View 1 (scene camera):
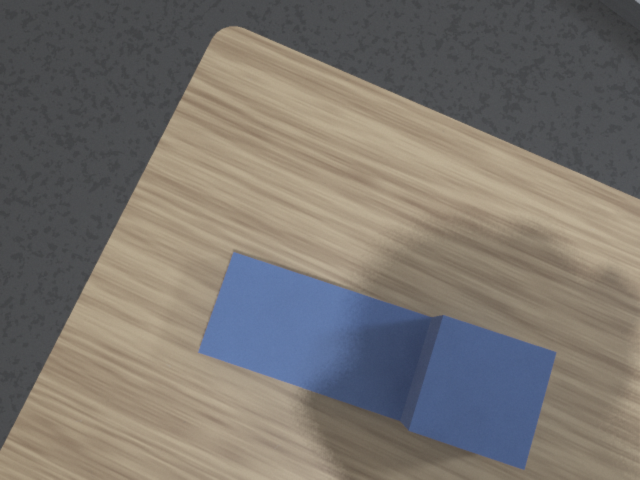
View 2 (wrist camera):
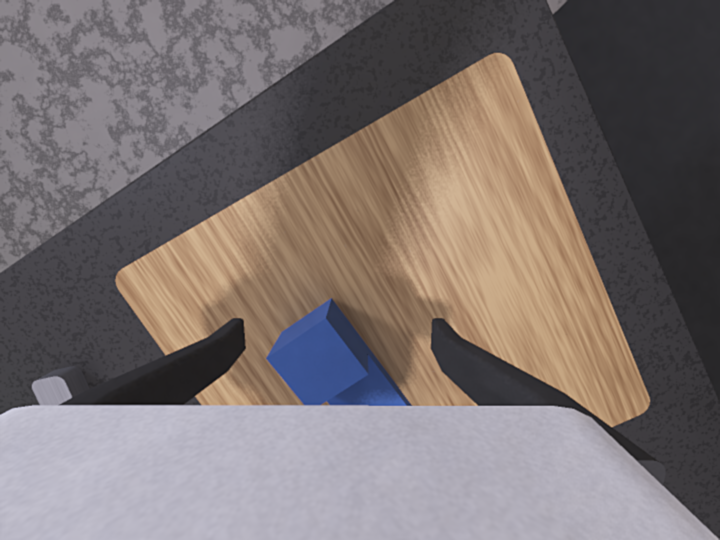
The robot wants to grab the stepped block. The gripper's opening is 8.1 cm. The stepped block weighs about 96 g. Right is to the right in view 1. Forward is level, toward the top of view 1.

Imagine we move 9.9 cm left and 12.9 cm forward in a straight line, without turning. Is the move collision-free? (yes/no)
yes
